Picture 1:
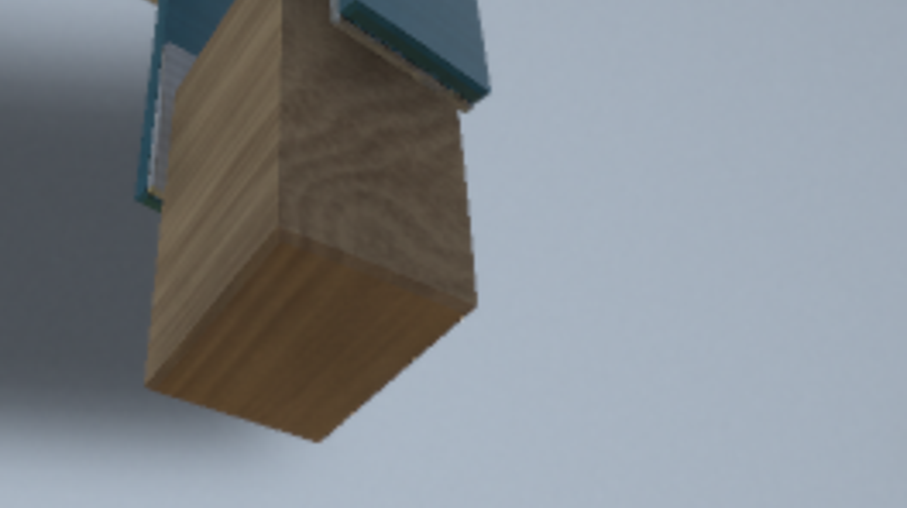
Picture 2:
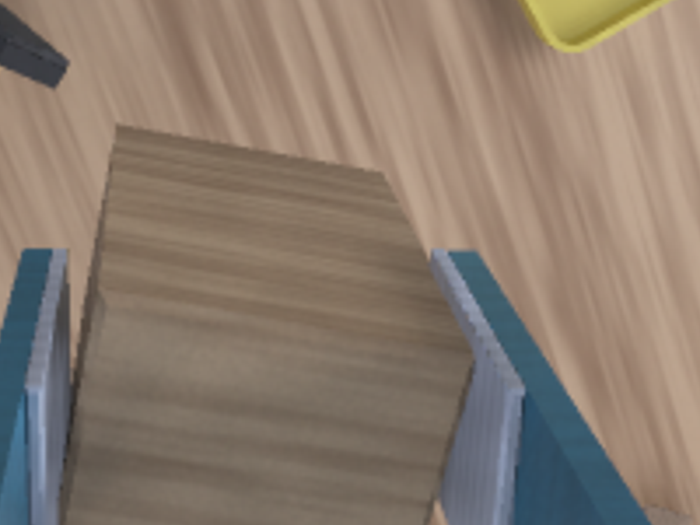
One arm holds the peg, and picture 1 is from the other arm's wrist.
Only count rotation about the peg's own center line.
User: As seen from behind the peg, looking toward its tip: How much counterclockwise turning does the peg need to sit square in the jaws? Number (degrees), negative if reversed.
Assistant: +10
